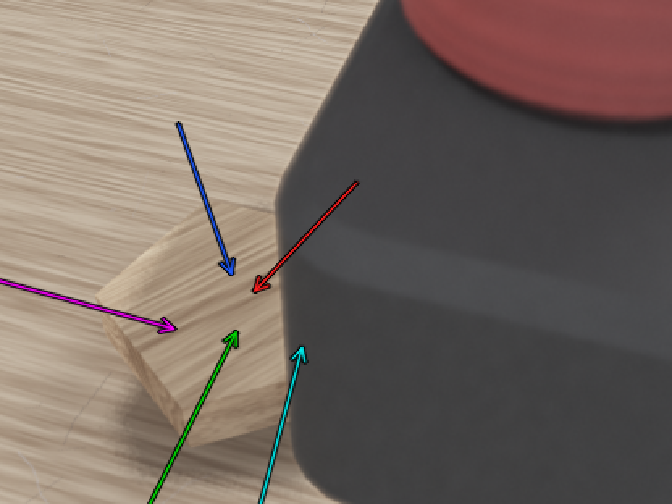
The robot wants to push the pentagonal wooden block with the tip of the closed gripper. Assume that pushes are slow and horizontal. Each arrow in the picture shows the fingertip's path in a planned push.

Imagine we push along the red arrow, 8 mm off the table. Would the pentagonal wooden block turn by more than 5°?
No.
